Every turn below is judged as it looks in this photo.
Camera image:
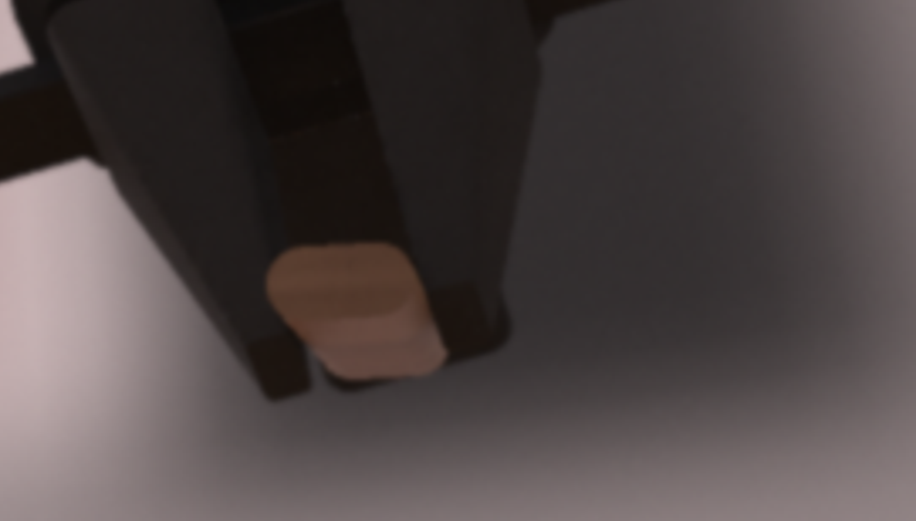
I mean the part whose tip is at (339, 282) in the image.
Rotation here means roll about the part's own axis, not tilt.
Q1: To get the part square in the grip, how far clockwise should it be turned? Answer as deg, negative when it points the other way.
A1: -13
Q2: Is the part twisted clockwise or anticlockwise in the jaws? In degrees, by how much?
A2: Clockwise, 13 degrees
